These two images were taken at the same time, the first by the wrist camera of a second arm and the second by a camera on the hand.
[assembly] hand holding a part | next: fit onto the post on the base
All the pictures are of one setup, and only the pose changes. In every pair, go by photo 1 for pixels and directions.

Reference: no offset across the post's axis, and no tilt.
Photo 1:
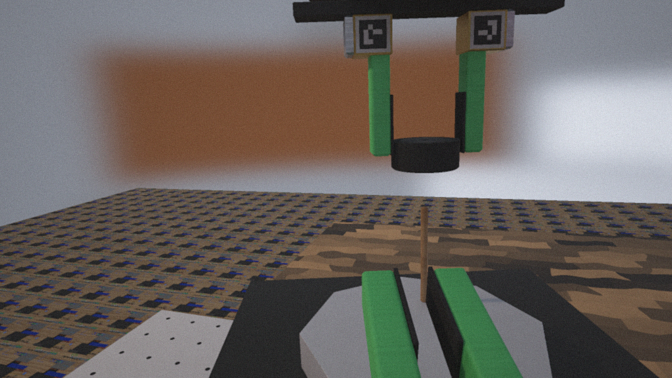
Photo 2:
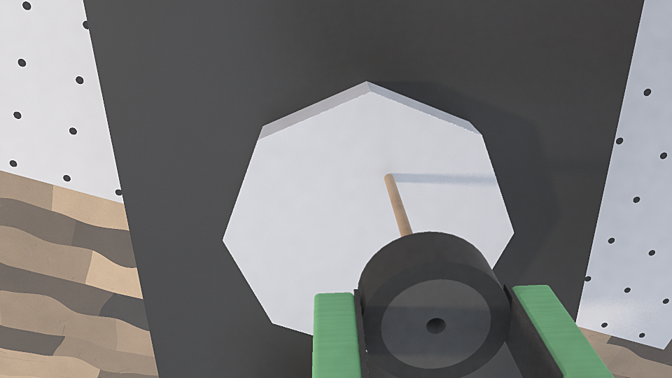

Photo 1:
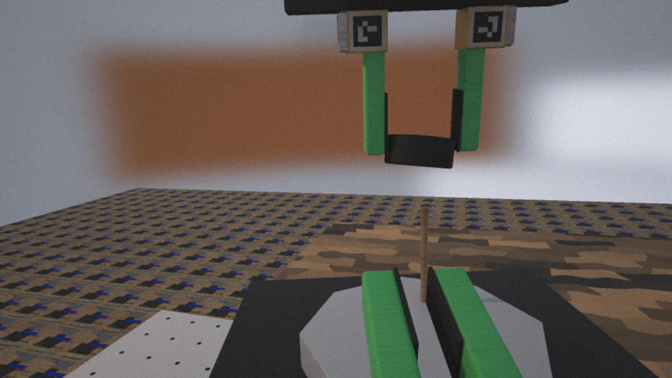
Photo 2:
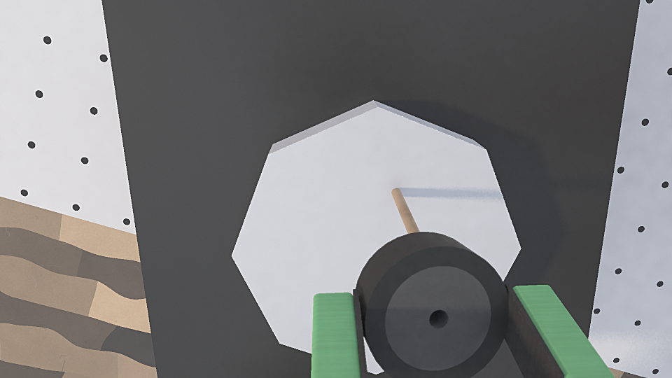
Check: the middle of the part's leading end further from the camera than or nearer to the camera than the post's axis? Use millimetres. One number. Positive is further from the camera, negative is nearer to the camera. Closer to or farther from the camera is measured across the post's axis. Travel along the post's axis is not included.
-3.6

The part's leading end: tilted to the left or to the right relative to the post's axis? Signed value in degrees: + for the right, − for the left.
-5

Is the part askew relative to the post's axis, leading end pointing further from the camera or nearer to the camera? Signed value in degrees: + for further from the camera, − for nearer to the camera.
-10

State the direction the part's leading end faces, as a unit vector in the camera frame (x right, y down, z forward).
[-0.09, 0.99, 0.06]

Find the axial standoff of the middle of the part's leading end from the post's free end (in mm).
21.2 mm
